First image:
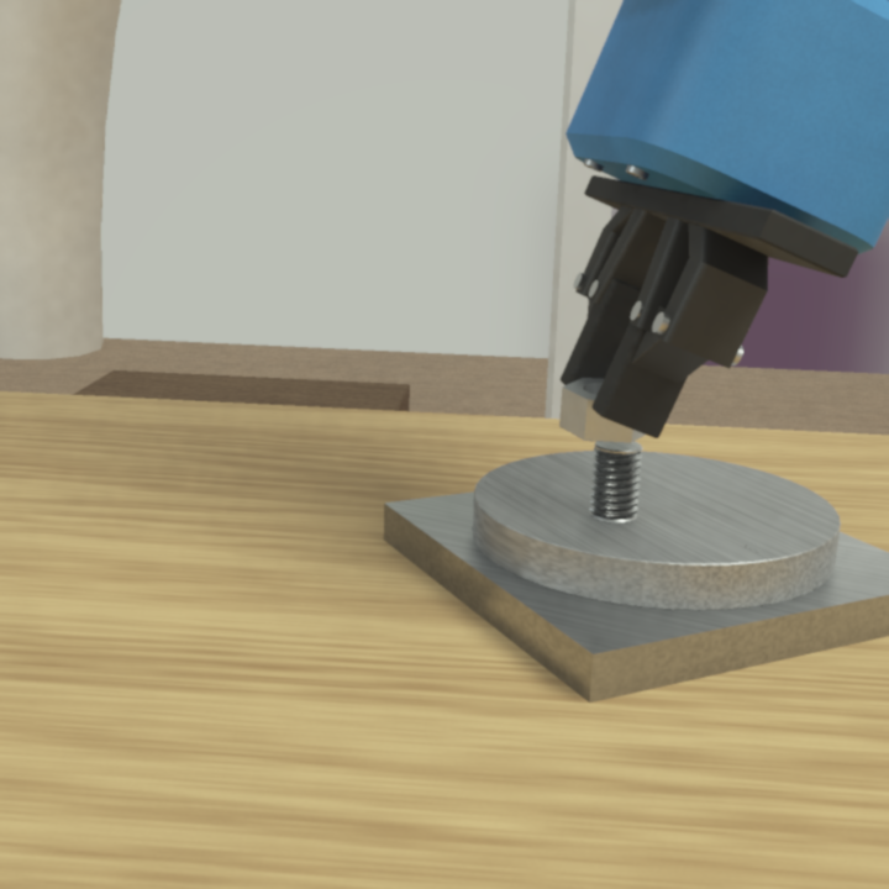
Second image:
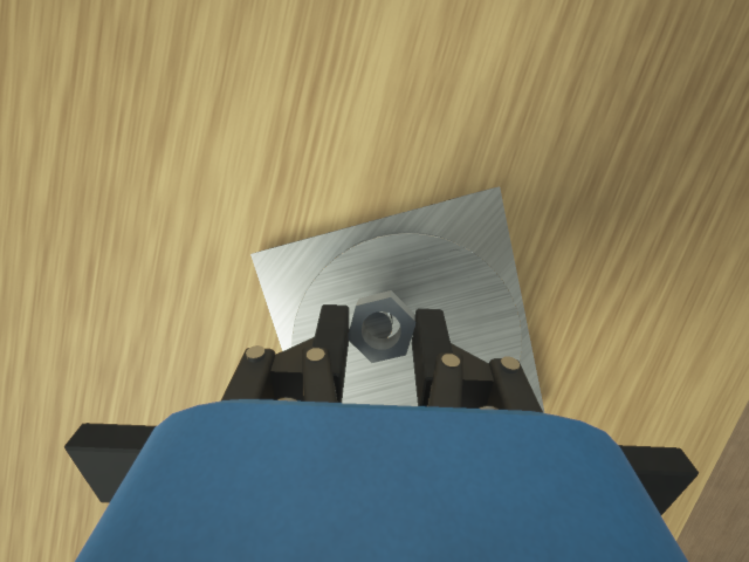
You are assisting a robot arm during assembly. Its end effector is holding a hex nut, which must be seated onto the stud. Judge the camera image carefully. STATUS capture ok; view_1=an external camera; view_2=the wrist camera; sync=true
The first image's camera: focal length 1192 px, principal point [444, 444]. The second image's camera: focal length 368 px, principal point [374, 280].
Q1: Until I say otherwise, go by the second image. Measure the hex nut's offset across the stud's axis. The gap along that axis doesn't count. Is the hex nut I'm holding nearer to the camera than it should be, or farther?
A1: It's nearer than it should be.

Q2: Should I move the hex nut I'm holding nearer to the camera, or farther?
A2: I should move it farther.

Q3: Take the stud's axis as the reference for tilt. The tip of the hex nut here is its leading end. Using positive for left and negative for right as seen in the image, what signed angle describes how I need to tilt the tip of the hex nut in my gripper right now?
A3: 3°
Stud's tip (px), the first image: [618, 444]
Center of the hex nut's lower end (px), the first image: [604, 430]
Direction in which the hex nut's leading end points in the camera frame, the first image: [-0.04, 0.95, 0.32]
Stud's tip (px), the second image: [376, 326]
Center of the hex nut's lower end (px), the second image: [382, 321]
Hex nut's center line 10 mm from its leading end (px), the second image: [381, 330]
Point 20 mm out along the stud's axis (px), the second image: [376, 347]
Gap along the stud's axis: 3.1 mm
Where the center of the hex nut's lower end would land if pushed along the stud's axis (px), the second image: [382, 318]
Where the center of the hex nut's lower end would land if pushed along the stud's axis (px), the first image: [604, 442]
